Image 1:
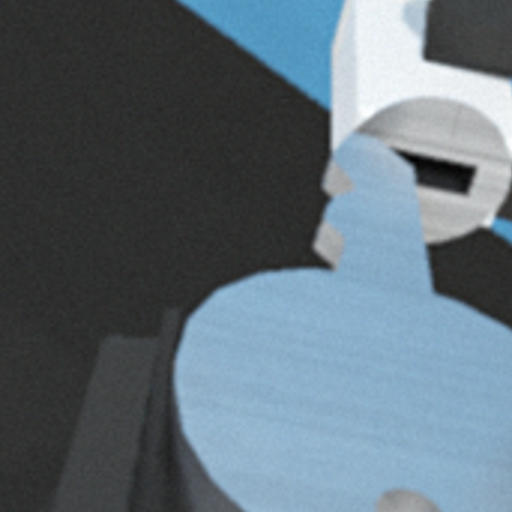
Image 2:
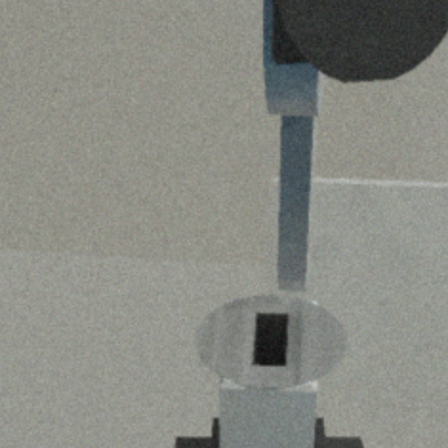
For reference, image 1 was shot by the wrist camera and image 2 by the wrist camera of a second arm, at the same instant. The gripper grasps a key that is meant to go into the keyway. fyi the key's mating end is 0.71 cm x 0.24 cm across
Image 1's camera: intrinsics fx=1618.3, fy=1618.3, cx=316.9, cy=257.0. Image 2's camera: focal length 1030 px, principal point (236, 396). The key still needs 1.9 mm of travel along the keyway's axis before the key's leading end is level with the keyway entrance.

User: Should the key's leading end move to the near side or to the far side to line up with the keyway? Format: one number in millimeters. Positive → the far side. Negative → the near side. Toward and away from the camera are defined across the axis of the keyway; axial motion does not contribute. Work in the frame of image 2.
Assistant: -5.7
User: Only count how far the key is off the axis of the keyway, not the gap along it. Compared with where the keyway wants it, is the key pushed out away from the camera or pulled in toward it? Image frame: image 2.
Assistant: Pushed out
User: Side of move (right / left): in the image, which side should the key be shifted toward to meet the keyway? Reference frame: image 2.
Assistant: Left
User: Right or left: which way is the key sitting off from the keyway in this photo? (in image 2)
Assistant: right
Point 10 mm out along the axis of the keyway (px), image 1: (432, 246)
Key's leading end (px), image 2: (293, 283)
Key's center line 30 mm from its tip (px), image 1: (388, 420)
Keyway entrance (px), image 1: (425, 171)
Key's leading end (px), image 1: (358, 148)
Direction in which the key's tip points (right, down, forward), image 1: [-0.04, -0.59, 0.81]
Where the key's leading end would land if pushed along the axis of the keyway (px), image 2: (293, 301)
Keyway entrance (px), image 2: (270, 339)
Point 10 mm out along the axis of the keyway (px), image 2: (272, 239)
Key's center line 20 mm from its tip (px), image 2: (301, 71)
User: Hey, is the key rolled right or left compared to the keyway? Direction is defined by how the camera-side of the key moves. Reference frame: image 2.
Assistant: Left
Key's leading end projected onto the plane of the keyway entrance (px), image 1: (358, 135)
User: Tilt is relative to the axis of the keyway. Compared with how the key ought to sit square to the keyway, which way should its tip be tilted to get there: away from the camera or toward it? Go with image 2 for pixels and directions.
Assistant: Toward it
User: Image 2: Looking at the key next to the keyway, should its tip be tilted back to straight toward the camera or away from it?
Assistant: Its tip should be tilted back toward the camera.
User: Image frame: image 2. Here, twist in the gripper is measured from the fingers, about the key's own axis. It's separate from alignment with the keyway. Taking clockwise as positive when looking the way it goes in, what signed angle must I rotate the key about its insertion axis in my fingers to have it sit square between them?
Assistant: -16°
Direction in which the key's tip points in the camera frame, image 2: [0.01, 0.73, 0.68]
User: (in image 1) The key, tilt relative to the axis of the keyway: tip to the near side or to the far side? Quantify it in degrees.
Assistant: Near side, 1 degree
